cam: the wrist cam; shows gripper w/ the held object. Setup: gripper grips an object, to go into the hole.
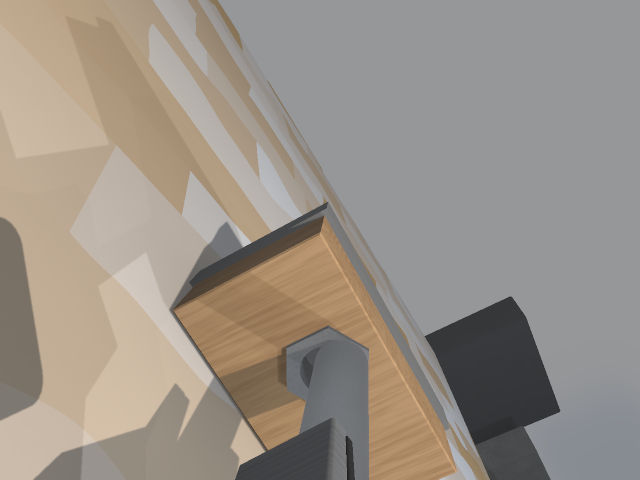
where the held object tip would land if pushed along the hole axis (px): (341, 360)
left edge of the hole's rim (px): (299, 369)
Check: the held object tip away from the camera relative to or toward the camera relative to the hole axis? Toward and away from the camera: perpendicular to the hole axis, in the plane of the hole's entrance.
toward
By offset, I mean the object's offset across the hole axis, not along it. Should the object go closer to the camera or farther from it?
Farther
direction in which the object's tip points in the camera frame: [0.08, -0.25, 0.97]
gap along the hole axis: 3 mm
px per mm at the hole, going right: 2.9
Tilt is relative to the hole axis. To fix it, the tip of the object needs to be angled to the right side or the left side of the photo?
It needs to be angled to the left side.
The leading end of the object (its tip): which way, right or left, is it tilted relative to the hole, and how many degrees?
Right, 2°
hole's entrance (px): (327, 371)
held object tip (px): (341, 364)
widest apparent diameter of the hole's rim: 55 px
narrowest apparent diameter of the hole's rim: 49 px
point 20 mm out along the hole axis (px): (324, 406)
